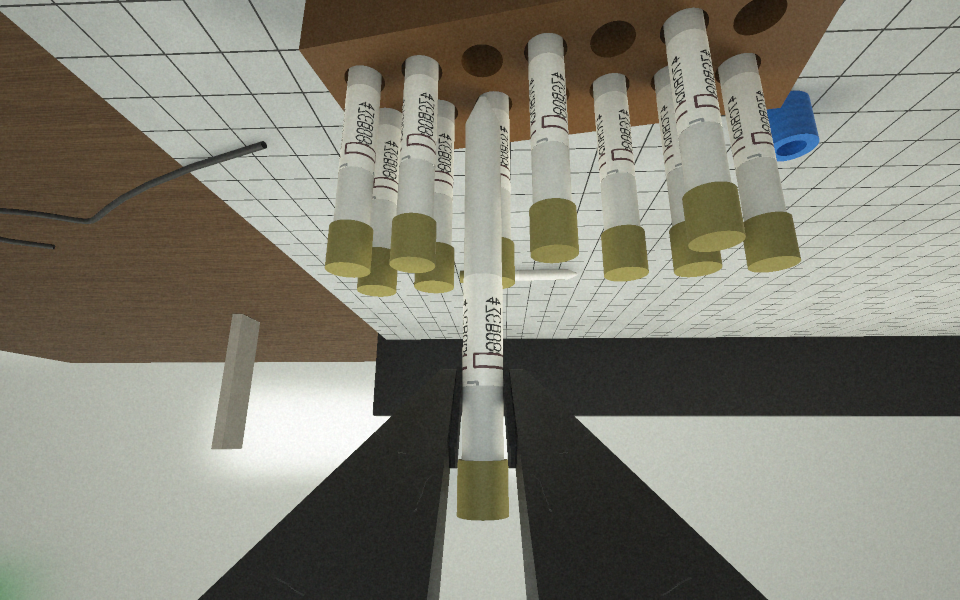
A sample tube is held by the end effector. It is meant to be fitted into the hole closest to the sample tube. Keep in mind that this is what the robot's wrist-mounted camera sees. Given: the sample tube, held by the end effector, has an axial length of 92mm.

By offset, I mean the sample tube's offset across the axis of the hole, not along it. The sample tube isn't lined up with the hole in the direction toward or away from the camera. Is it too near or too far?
Too far
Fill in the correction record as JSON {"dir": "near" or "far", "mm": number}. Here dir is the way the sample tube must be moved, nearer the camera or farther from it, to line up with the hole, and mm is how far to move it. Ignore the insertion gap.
{"dir": "near", "mm": 2.4}
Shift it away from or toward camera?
Toward
